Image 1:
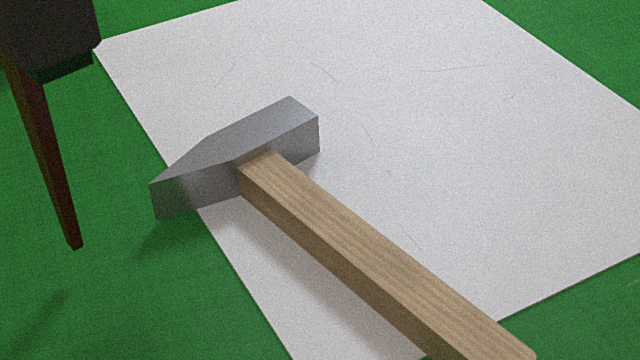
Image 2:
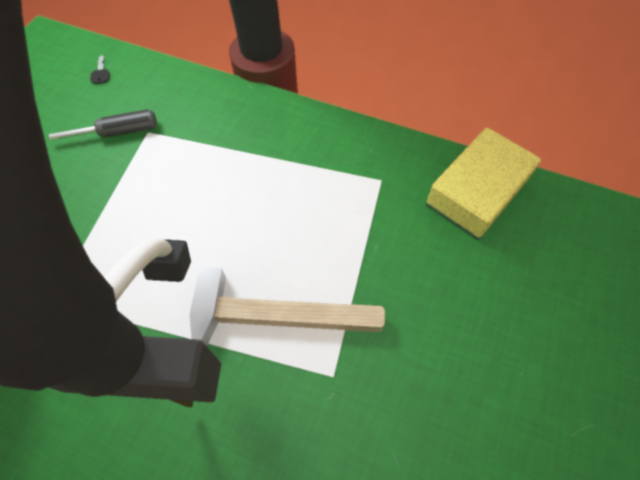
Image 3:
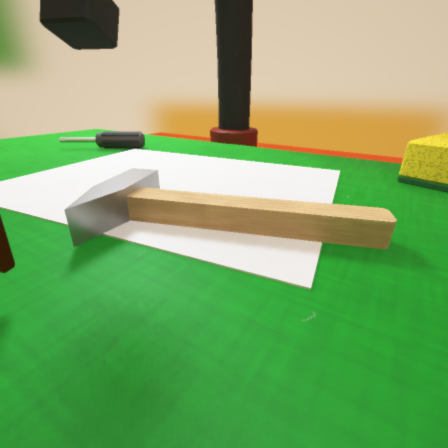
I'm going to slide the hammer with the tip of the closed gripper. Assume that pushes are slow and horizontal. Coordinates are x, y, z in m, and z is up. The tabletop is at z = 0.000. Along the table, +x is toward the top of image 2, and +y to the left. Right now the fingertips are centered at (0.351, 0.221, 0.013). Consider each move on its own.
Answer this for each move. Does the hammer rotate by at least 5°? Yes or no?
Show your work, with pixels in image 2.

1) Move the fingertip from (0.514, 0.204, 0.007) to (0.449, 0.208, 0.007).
Center of mass: (216, 306)
Path: (227, 245) to (217, 303)
Looking along the push, its line passes 0.001 m right of the center of mass.
That leaves almost no lever to turn it.
Answer: No

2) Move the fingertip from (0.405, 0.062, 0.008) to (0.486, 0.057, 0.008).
Center of mass: (216, 306)
Path: (364, 345) to (366, 268)
Looking along the push, its line passes 0.148 m right of the center of mass.
Pushing on the right turns it counterclockwise.
Answer: Yes

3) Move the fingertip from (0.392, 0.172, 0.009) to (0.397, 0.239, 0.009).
Center of mass: (216, 306)
Path: (248, 359) to (178, 354)
Looking along the push, its line passes 0.050 m left of the center of mass.
Pushing on the left turns it clockwise.
Answer: Yes

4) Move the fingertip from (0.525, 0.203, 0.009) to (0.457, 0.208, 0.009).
Center of mass: (216, 306)
Path: (228, 236) to (217, 294)
Looking along the push, its line passes 0.002 m right of the center of mass.
That leaves almost no lever to turn it.
Answer: No

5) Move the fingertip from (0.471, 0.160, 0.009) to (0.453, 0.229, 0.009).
Center of mass: (216, 306)
Path: (265, 281) to (196, 298)
Looking along the push, its line passes 0.014 m right of the center of mass.
Pushing on the right turns it counterclockwise.
Answer: Yes

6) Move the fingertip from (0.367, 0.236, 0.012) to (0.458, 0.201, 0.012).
Center of mass: (216, 306)
Path: (176, 385) to (223, 293)
Looking along the push, its line passes 0.001 m right of the center of mass.
The fingertip meets that side 56° from head-on, so it slides along it, and the force ends up right of the center of mass.
That turns it counterclockwise.
Answer: Yes

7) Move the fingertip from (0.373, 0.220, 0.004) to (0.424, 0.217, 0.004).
Center of mass: (216, 306)
Path: (196, 380) to (206, 327)
Looking along the push, its line passes 0.008 m left of the center of mass.
Pushing on the left turns it clockwise.
Answer: Yes

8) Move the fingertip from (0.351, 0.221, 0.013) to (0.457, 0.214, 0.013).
Center of mass: (216, 306)
Path: (190, 404) to (211, 293)
Looking along the push, its line passes 0.007 m left of the center of mass.
Pushing on the left turns it clockwise.
Answer: Yes
